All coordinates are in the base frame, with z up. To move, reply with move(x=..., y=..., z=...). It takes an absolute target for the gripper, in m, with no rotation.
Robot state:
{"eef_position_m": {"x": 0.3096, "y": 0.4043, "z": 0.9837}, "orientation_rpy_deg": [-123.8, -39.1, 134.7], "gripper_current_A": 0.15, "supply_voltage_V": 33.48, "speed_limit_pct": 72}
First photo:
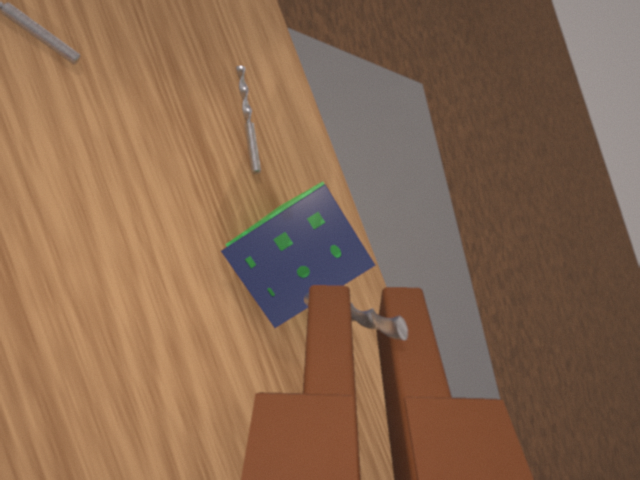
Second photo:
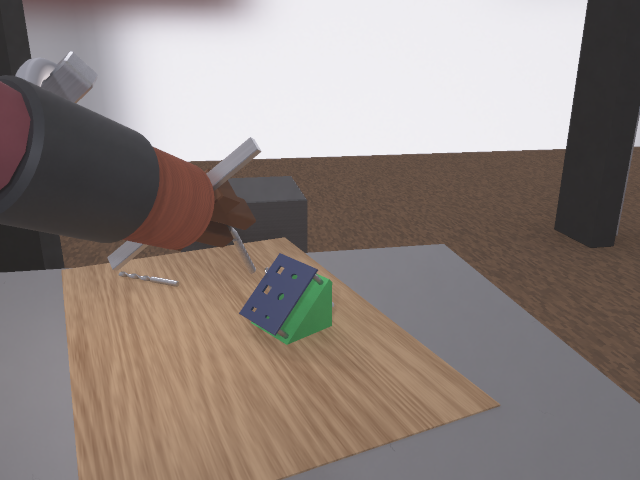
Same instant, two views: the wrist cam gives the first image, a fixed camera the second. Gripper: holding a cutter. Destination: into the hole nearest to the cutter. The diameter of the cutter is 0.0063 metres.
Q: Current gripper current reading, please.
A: 0.15 A

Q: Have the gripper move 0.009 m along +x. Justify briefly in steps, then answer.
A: Now at {"x": 0.3096, "y": 0.4043, "z": 0.9837}
Move by {"x": 0.0090, "y": 0.0000, "z": 0.0000}
x: 0.3096 + 0.0090 = 0.3186
y: 0.4043 + 0.0000 = 0.4043
z: 0.9837 + 0.0000 = 0.9837
Answer: move(x=0.3186, y=0.4043, z=0.9837)
